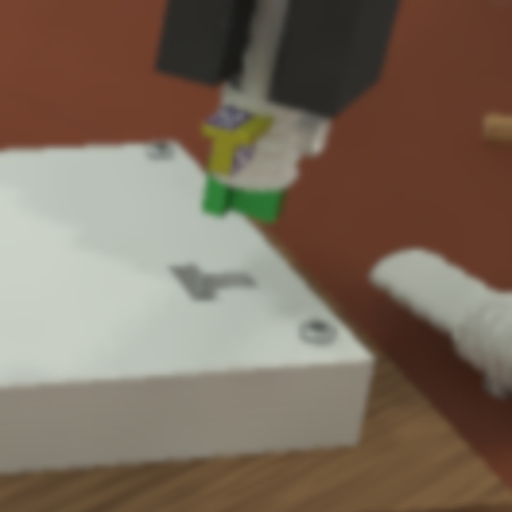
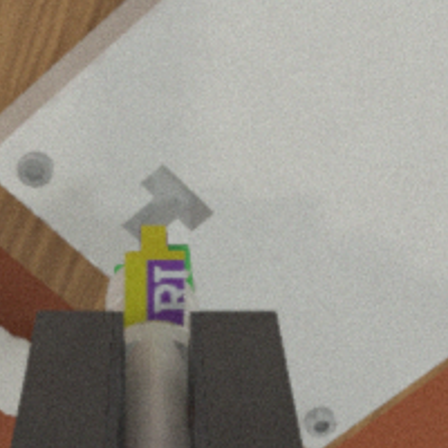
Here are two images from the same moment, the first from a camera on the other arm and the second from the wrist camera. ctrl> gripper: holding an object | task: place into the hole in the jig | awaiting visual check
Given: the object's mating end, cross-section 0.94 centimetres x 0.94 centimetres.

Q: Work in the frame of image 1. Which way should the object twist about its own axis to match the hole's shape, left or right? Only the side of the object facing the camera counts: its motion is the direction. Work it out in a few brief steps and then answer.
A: Across its tip, its midline runs from [214, 202] to [276, 219]
Matched to the hole, that would run from [214, 211] to [275, 210]
So it's rolled about 43° left
So: right
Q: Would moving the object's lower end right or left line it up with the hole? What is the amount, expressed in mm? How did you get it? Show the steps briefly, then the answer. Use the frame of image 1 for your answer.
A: Tip at [245, 211], hole at [216, 280]
Gap along the axis ≈ 10.2 mm
Pushed straight in, it lands at [235, 277]
Its miss has a component of 17.8 px right
Scale that way ≈ 7.3 px/mm
Offset = 17.8 / 7.3 = 2.4 mm
So: left, 2.4 mm
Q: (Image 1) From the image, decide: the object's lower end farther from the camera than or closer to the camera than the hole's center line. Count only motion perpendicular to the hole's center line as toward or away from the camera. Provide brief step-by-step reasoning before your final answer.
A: Image 1: tip at [245, 211], hole at [216, 280]
Image 2: tip at [151, 274], hole at [160, 212]
Let g be the gap along the axis, d the offset away from image 1's camera, and s the offset to the right in image 1
s ≈ 2.4 mm
In image 1 it looks 10.0 mm out along the axis: 0.9 g + 0.44 d = 10.0
In image 2 it looks 7.5 mm out along the axis: 0.53 g + 0.83 d + 0.18 s = 7.5
Solving: g = 10.1 mm, d = 2.1 mm
So: farther
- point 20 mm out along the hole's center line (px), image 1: [235, 148]
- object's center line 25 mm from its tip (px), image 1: [278, 35]
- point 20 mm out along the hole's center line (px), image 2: [170, 306]
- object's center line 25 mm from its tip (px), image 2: [156, 436]
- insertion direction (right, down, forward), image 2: [-0.05, -0.32, 0.95]
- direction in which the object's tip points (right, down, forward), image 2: [-0.02, -0.35, 0.94]
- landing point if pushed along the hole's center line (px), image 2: [148, 229]
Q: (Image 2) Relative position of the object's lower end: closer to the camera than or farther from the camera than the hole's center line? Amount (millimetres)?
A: farther, 2.5 mm
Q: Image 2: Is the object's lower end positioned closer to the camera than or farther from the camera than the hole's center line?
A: farther
